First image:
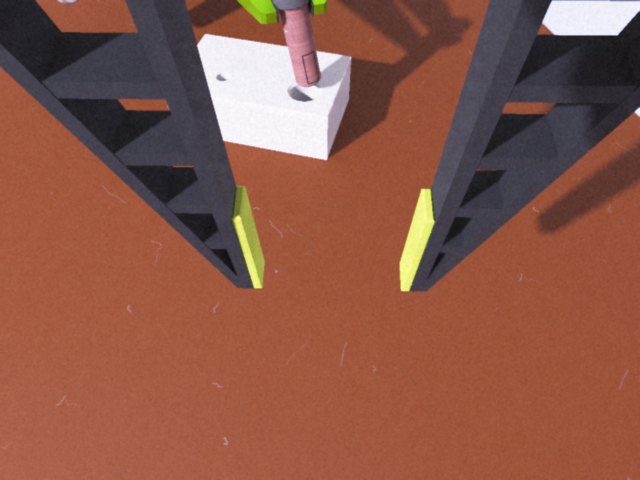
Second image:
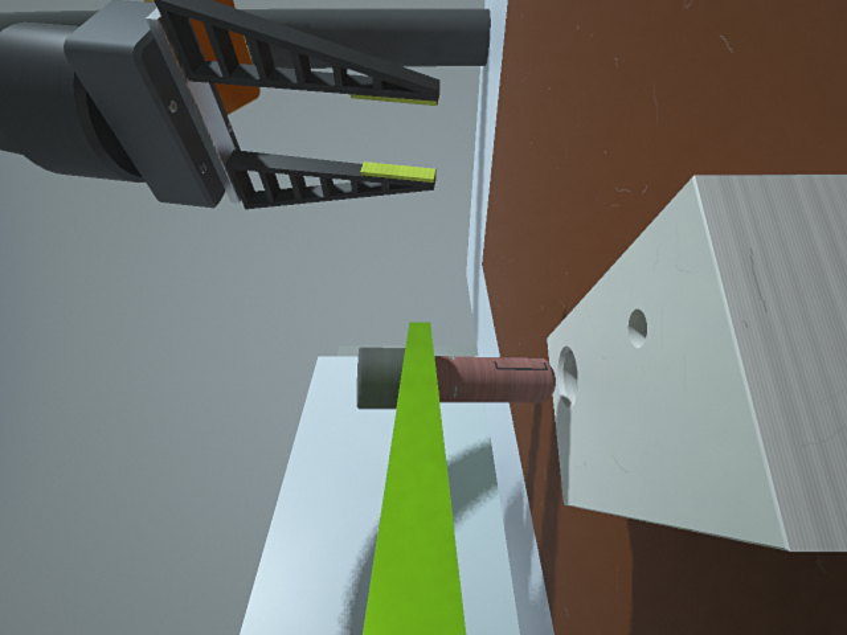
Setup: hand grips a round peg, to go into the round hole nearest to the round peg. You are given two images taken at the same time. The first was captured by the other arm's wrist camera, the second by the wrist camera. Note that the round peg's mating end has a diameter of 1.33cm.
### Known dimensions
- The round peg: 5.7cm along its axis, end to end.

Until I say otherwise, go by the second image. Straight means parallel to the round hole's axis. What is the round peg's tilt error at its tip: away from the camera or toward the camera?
The tip is off by 10° away from the camera.
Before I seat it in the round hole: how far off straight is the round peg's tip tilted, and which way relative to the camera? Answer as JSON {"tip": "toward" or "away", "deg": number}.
{"tip": "away", "deg": 10}
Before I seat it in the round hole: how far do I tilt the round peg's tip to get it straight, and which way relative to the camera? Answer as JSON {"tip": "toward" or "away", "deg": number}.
{"tip": "toward", "deg": 10}
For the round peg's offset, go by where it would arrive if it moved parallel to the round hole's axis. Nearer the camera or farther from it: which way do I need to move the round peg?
Nearer the camera.
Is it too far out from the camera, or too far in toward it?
Too far out from the camera, 2.2 mm.
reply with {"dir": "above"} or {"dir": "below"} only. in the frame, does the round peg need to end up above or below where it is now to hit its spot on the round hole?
{"dir": "above"}
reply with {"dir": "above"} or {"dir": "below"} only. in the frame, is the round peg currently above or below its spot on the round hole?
{"dir": "below"}
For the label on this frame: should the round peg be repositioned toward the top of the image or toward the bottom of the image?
Top
